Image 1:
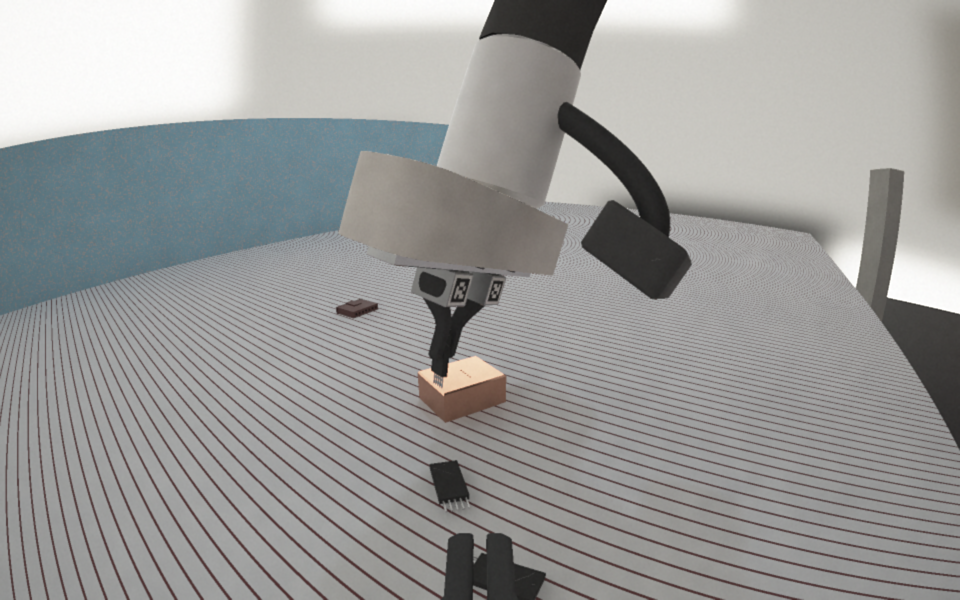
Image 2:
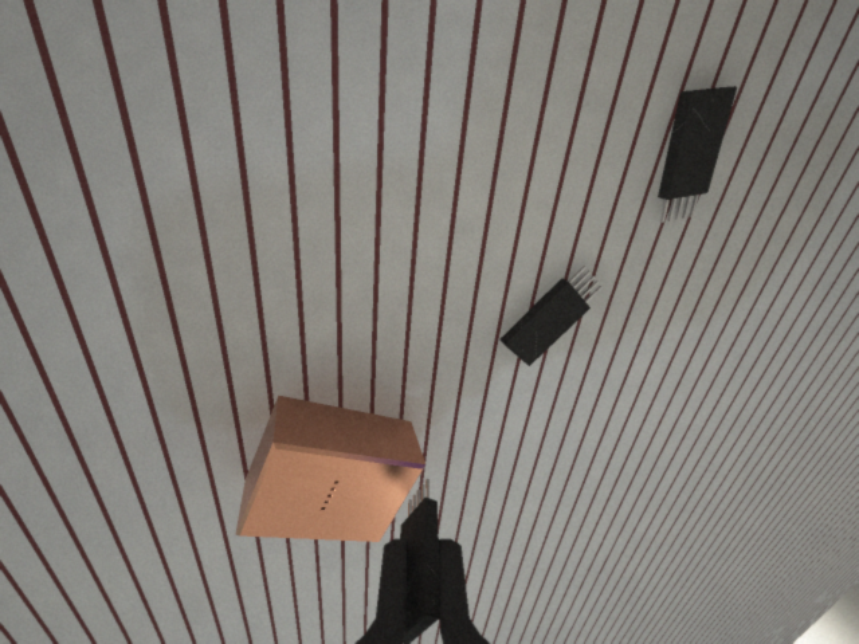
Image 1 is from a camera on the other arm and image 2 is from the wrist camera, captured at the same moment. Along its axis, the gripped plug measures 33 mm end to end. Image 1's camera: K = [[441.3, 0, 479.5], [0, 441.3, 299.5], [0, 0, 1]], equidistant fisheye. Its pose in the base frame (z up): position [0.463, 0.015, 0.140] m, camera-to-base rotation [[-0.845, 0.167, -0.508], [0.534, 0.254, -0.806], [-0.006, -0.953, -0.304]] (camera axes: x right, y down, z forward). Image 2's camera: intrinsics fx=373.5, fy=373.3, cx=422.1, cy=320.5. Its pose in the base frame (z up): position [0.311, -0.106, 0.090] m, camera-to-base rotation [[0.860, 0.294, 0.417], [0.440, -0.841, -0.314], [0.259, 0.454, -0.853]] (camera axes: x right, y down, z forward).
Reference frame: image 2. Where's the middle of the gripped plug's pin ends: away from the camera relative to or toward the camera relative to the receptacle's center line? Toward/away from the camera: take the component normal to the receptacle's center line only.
away
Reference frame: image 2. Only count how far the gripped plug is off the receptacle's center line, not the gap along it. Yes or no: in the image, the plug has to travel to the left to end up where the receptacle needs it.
Yes
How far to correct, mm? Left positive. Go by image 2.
24.0 mm
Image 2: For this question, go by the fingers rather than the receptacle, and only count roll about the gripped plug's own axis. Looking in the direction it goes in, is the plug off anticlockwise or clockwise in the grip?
clockwise
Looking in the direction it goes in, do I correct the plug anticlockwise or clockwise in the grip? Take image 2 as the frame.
anticlockwise
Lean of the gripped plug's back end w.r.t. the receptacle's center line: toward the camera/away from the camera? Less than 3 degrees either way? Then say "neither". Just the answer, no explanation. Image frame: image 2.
neither
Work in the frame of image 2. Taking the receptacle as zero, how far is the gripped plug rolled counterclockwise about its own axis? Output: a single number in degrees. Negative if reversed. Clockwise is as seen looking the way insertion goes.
-3
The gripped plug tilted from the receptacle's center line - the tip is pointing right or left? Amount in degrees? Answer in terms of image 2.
right, 15 degrees
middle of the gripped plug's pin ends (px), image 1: [437, 385]
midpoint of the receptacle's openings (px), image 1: [465, 373]
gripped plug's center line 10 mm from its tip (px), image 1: [439, 368]
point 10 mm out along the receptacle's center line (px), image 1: [465, 358]
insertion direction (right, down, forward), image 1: [0.01, 0.95, 0.30]
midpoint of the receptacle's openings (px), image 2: [329, 496]
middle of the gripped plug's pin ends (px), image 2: [418, 490]
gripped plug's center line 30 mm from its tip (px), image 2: [417, 614]
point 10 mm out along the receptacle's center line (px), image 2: [331, 530]
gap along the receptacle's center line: 2.1 mm
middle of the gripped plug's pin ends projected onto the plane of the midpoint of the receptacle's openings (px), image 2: [416, 483]
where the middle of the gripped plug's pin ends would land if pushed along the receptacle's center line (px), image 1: [437, 389]
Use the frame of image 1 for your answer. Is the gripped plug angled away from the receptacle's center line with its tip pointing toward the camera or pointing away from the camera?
toward
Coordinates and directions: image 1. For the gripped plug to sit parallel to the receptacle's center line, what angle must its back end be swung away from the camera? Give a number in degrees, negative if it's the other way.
-13
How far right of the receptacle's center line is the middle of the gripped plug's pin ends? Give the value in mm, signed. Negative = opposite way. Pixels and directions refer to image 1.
-16.3
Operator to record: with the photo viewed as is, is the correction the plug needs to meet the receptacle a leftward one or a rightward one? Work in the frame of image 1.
Rightward
